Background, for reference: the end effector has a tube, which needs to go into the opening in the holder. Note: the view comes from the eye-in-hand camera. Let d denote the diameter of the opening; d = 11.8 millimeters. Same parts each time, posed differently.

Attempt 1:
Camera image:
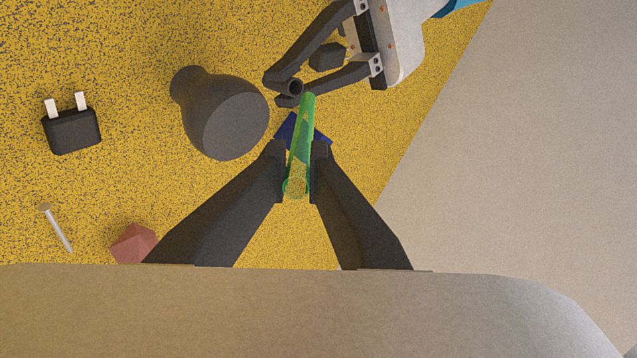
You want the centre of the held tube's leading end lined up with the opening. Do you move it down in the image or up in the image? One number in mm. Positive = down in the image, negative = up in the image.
-5.3

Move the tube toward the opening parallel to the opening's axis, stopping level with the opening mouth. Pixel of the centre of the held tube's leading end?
[295, 95]

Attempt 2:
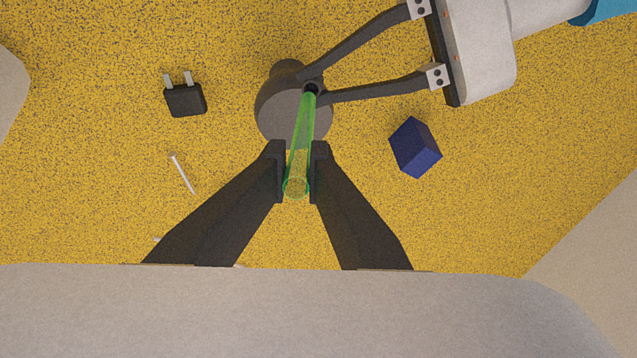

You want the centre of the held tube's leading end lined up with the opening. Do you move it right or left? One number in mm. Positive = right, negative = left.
0.2

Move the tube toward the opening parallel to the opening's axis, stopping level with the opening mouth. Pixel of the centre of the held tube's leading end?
[310, 93]
